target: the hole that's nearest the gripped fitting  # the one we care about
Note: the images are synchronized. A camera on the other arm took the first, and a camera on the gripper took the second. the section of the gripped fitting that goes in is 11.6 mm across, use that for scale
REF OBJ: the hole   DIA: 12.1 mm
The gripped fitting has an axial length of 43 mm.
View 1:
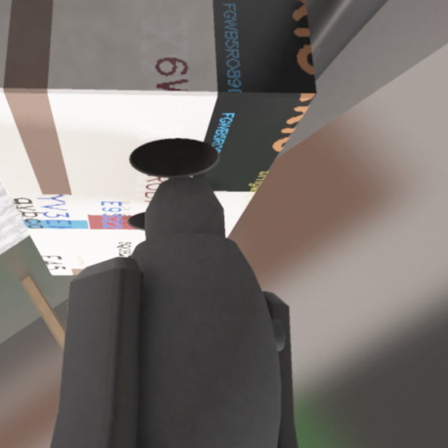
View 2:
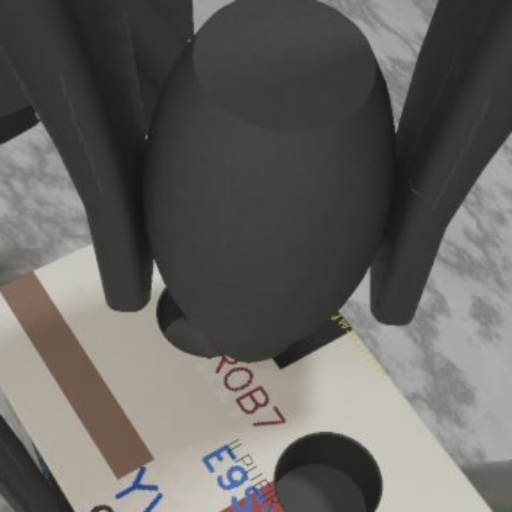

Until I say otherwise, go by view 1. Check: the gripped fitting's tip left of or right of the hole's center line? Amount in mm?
Right, 1.2 mm

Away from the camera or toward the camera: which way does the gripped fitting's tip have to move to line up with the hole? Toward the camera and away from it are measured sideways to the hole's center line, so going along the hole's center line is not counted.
Toward

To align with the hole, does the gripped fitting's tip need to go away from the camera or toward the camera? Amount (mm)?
Toward, 6.1 mm

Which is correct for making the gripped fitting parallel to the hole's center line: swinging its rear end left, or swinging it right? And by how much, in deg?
0 degrees

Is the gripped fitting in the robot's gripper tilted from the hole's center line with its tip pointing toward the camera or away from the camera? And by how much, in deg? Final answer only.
0 degrees

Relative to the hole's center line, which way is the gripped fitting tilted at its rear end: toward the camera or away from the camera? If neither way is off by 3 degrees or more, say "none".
none
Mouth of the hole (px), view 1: (174, 159)
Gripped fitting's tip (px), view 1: (183, 187)
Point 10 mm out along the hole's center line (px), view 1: (175, 227)
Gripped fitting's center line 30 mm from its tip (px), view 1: (190, 399)
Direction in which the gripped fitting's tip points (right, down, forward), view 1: [0.00, -0.95, 0.31]
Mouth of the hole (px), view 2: (207, 312)
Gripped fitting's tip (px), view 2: (247, 335)
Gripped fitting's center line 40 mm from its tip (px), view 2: (280, 91)
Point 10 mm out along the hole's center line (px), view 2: (209, 266)
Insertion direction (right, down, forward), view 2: [-0.08, 0.42, 0.91]
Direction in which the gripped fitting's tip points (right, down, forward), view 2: [-0.09, 0.42, 0.90]
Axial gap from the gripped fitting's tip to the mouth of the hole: 1.6 mm
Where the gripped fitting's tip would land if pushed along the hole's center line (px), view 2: (246, 341)
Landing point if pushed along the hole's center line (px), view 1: (183, 177)

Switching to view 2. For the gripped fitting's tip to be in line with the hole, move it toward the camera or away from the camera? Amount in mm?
Away, 3.6 mm

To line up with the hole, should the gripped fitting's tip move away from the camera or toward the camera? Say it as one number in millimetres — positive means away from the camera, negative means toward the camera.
3.6
